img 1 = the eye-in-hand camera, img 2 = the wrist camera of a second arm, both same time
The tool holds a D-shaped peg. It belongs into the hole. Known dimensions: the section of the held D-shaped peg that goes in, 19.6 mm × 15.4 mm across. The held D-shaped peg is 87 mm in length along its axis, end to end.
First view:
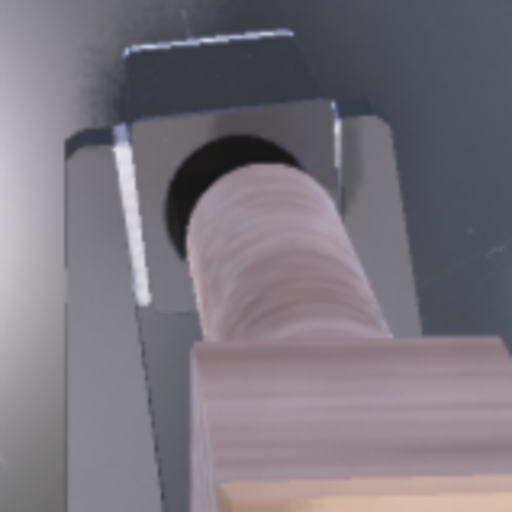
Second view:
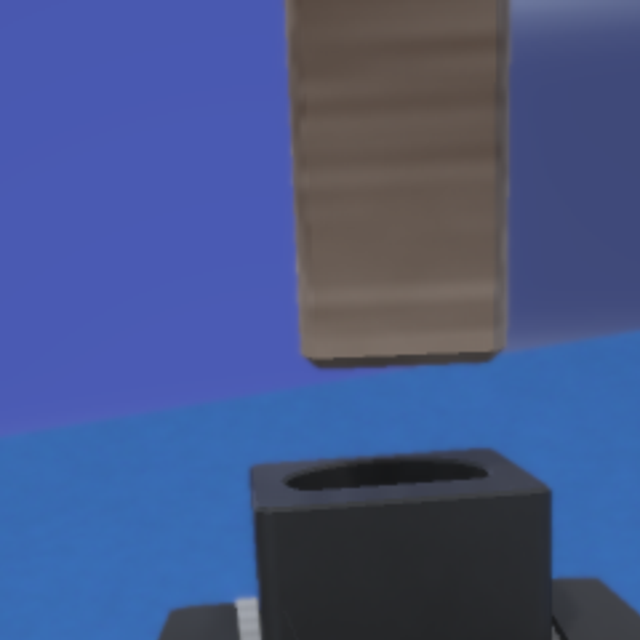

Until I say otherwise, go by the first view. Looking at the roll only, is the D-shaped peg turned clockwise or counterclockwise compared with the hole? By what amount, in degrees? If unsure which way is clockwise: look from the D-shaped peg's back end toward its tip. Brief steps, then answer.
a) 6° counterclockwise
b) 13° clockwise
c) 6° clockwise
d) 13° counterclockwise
Across its tip, its midline runs from [196, 237] to [329, 236]
Matched to the hole, that would run from [196, 245] to [329, 229]
So it's rolled about 6° clockwise
Final answer: c
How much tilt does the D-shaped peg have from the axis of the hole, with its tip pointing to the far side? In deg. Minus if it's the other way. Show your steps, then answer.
If it were straight, the D-shaped peg would be seen about 19° from end-on
It's seen about 22° from end-on
Its back end leans 22 - 19 = 3° to the far side, so its tip points to the near side
Final answer: -3
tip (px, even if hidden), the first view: [262, 237]
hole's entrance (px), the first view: [239, 212]
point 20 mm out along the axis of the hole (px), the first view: [253, 262]
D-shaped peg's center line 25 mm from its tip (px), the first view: [287, 317]
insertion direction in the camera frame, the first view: [-0.08, -0.55, 0.83]
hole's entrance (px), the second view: [386, 474]
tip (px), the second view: [403, 360]
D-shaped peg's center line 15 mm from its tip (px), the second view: [400, 193]
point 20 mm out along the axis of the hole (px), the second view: [377, 261]
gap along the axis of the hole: 10.8 mm
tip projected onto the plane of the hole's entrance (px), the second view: [407, 473]
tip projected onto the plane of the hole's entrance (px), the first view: [255, 211]
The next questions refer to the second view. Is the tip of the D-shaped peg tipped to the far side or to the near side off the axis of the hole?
far side
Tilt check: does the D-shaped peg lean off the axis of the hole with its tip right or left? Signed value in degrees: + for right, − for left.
-1
